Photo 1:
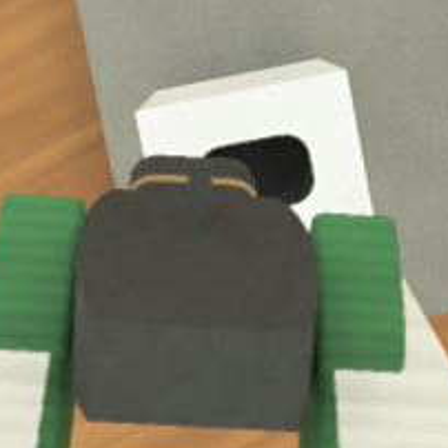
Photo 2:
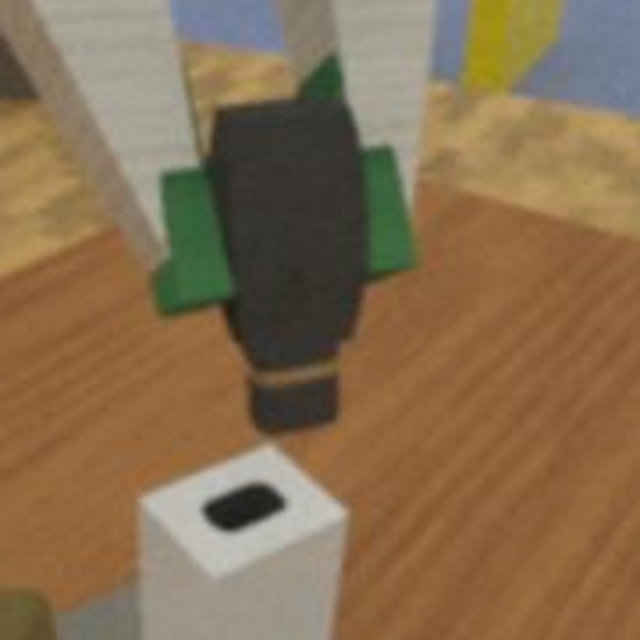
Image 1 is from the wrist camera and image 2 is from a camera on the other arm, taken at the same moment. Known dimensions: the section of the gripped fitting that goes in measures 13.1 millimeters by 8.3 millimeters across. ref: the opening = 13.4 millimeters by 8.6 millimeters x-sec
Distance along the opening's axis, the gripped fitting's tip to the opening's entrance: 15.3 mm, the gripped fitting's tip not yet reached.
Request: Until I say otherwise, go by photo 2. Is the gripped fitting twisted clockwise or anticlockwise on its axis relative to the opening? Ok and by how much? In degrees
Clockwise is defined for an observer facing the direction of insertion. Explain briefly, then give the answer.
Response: Across its tip, its midline runs from [254, 427] to [332, 409]
Matched to the opening, that would run from [260, 432] to [327, 404]
So it's rolled about 15° clockwise
=> clockwise, 15°
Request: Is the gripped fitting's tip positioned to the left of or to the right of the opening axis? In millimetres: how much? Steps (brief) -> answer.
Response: Tip at [294, 418], opening at [244, 506]
Gap along the axis ≈ 15.3 mm
Pushed straight in, it lands at [287, 495]
Its miss has a component of 41.7 px to the right
Scale that way ≈ 6.46 px/mm
Offset = 41.7 / 6.46 = 6.5 mm
=> right, 6.5 mm
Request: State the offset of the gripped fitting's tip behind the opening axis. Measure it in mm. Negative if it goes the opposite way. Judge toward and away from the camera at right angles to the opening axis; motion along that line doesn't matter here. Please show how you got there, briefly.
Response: Tip at [294, 418], opening at [244, 506]
Gap along the axis ≈ 15.3 mm
Pushed straight in, it lands at [287, 495]
Its miss has a component of 14.2 px away from the viewer
Scale that way ≈ 4.28 px/mm
Offset = 14.2 / 4.28 = 3.3 mm
=> 3.3
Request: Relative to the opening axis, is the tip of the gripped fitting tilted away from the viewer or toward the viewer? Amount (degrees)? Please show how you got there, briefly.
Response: If it were straight, the gripped fitting would be seen about 53° from end-on
It's seen about 60° from end-on
Its tail end leans 60 - 53 = 7° away from the viewer, so its tip points toward the viewer
=> toward, 7°
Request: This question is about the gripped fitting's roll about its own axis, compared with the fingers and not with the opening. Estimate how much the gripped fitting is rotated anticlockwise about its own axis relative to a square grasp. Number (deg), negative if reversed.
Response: 0
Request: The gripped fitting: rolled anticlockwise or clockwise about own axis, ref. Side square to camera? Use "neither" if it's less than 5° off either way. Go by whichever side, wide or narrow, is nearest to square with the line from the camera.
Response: anticlockwise
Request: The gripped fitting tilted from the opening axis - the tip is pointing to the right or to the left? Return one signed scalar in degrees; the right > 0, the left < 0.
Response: 6
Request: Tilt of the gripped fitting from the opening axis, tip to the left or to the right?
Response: right
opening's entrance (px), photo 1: [256, 175]
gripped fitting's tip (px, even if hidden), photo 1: [191, 192]
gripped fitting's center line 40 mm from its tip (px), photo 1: [194, 350]
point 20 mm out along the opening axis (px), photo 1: [261, 200]
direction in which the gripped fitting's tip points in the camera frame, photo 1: [-0.01, -0.27, 0.96]
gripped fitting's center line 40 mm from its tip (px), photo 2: [285, 144]
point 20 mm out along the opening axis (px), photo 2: [250, 402]
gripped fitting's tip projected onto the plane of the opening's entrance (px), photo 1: [195, 174]
